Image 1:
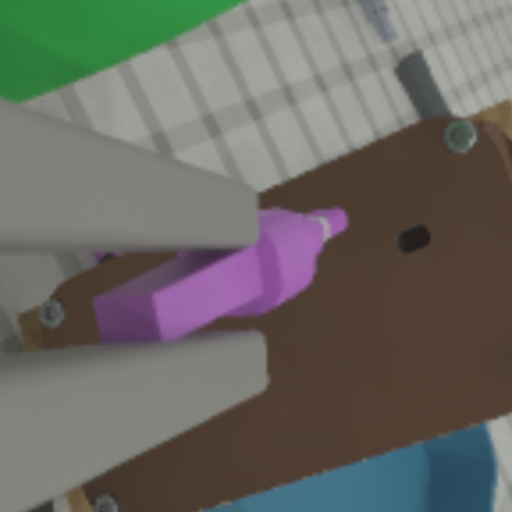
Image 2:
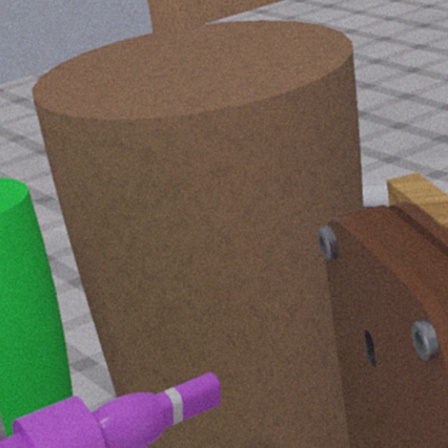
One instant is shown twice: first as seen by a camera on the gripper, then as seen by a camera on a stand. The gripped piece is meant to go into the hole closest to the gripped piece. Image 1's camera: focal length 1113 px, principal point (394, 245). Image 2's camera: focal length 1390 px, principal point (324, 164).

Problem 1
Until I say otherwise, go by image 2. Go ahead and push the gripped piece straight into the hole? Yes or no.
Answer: No. Swing the gripped piece's tail end 6.4 degrees up in the image and 11.8 degrees away from the camera, pivoting on its tip. Twist it 16.0 degrees counterclockwise, as seen from its tail end. Move the gripped piece 1 mm down in the image and 3 mm towards the camera. Then guide it straight in.
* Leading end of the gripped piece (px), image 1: (329, 220)
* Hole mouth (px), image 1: (413, 239)
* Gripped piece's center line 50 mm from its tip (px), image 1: (149, 311)
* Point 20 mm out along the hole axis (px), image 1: (359, 238)
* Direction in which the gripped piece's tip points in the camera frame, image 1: [0.34, -0.22, 0.92]
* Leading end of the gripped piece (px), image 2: (215, 388)
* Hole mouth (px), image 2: (370, 348)
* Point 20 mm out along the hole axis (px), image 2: (253, 381)
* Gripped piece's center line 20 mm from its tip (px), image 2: (101, 436)
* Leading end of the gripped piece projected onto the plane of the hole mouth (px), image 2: (363, 346)
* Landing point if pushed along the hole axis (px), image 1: (401, 223)
